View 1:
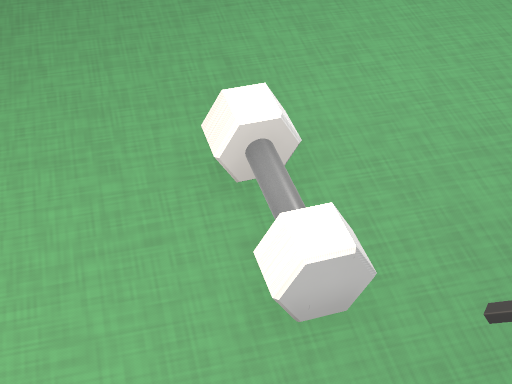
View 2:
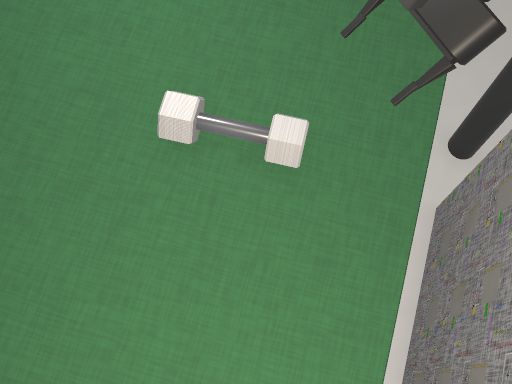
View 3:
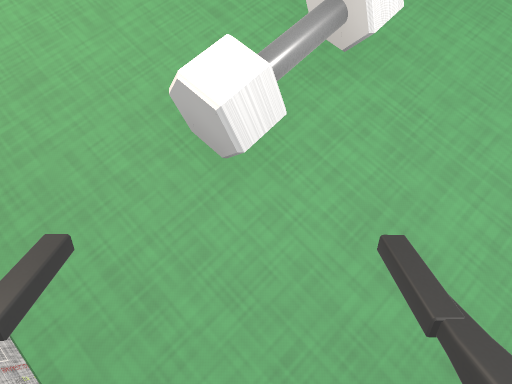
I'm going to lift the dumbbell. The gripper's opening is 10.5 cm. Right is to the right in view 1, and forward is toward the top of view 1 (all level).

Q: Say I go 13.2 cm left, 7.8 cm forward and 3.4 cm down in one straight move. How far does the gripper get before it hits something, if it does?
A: All the way
